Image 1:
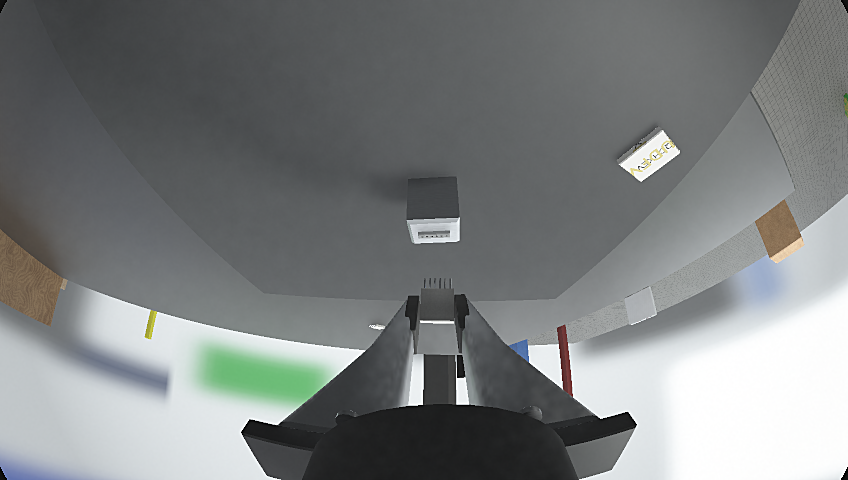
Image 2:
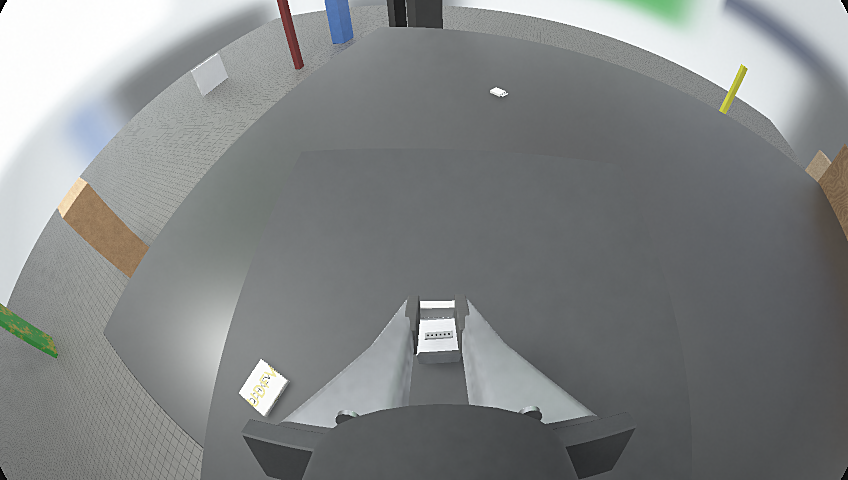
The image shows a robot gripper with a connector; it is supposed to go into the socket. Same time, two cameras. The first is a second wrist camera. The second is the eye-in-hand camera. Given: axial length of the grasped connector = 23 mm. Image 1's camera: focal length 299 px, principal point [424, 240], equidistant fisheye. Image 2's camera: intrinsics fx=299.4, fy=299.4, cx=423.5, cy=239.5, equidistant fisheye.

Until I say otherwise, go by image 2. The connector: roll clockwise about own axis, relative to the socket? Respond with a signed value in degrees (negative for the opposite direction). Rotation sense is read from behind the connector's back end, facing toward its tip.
3
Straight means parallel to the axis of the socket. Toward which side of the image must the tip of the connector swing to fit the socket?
Right
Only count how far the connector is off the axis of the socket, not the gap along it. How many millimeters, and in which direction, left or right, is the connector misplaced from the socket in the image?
1.6 mm, left
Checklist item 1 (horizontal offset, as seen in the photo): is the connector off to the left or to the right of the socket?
Left
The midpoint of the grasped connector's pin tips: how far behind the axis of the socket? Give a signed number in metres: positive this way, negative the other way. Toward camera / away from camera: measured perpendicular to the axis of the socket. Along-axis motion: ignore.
0.0032
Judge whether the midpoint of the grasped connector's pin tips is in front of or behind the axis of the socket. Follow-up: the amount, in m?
0.0032 m behind
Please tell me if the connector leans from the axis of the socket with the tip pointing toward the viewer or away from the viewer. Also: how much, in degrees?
5 deg away
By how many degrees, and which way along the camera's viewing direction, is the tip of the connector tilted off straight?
5° away from the camera
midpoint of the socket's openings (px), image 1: [434, 236]
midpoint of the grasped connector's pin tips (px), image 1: [437, 278]
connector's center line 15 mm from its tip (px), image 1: [437, 305]
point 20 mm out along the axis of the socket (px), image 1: [434, 270]
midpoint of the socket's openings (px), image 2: [438, 334]
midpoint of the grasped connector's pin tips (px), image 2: [435, 317]
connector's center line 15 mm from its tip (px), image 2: [436, 309]
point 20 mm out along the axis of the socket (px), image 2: [438, 324]
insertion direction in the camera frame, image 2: [0.04, 0.57, 0.82]
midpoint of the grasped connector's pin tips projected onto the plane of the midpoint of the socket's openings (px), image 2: [435, 329]
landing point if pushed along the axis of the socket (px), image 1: [437, 239]
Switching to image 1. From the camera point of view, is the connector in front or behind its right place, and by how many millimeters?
Behind, 3.3 mm
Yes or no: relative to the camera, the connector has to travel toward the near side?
Yes
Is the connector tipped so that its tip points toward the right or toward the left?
Its tip points toward the right.
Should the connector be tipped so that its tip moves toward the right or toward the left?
Its tip should move toward the left.
